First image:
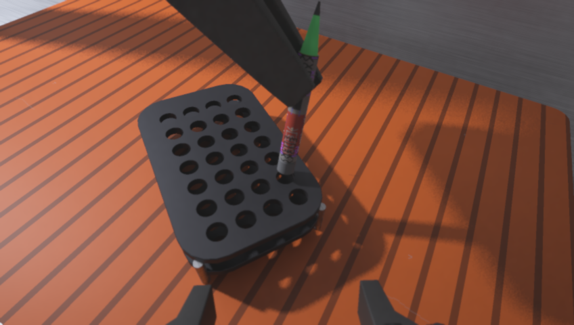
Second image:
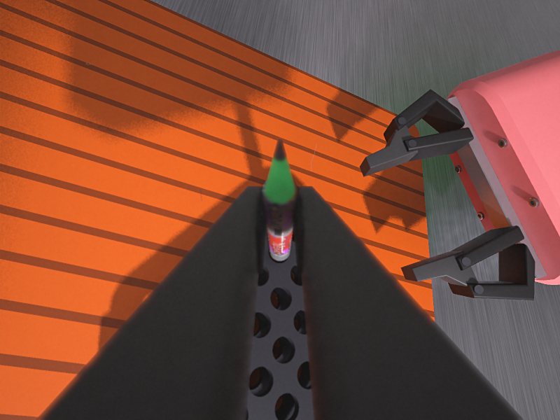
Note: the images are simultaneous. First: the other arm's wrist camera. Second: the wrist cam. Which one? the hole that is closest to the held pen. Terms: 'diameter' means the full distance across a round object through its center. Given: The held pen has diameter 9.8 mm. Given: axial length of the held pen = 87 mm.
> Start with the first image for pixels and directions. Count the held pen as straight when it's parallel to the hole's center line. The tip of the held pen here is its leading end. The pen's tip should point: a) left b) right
b

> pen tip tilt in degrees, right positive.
-7

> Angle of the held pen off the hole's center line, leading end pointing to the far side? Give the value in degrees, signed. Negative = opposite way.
-20

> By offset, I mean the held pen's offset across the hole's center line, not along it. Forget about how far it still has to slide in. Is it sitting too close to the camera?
No

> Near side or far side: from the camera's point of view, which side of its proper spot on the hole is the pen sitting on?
Far side
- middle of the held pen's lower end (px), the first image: [285, 171]
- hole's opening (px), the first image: [285, 176]
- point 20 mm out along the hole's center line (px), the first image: [286, 153]
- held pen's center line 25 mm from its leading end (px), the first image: [293, 131]
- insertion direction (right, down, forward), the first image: [-0.05, 0.64, 0.77]
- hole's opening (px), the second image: [278, 252]
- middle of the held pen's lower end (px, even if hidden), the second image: [280, 251]
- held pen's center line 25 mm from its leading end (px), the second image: [280, 235]
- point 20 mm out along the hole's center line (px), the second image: [294, 242]
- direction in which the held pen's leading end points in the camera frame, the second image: [0.00, 0.40, 0.92]
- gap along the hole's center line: 3.7 mm
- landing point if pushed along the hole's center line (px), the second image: [277, 253]
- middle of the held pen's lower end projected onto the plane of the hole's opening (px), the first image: [285, 175]

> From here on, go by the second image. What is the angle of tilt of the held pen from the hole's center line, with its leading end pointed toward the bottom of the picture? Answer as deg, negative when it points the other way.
1
